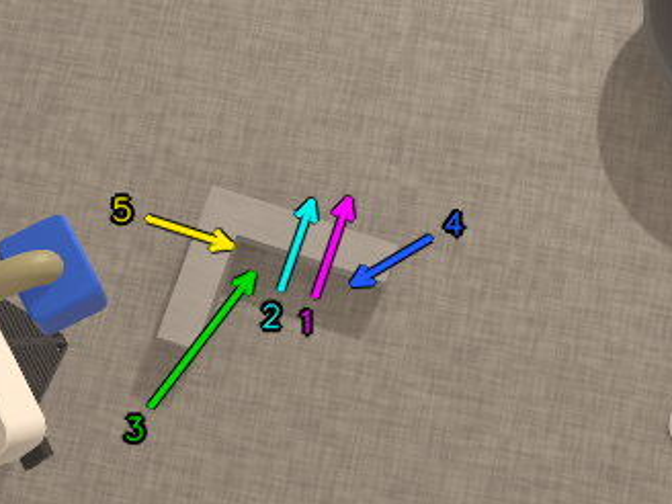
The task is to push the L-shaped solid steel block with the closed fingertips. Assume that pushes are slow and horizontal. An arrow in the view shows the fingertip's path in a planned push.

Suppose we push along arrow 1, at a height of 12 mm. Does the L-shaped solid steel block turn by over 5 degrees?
Yes

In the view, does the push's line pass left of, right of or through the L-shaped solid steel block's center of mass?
Right of it

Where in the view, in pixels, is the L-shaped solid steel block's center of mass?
[261, 256]

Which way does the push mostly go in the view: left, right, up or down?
up
